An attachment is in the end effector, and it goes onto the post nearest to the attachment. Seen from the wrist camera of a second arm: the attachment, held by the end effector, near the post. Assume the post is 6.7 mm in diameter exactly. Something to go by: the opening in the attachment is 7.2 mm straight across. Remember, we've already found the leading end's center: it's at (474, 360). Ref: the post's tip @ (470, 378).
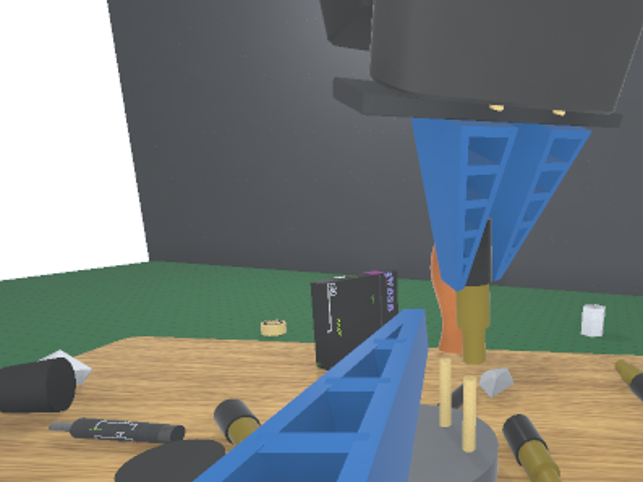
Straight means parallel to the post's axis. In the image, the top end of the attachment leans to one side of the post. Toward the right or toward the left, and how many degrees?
Toward the left, 2.6°
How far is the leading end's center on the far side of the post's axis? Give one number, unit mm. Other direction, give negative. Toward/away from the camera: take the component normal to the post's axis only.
1.5
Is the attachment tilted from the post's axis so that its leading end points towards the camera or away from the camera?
away
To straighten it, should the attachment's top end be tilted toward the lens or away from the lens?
Away from the lens, 5.1 degrees.
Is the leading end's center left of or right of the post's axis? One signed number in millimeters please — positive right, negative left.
2.0
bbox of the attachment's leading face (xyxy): [463, 355, 485, 365]
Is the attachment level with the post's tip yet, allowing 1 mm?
no
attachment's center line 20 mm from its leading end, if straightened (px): (475, 321)
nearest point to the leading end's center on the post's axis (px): (470, 361)
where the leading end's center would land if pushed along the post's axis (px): (474, 377)
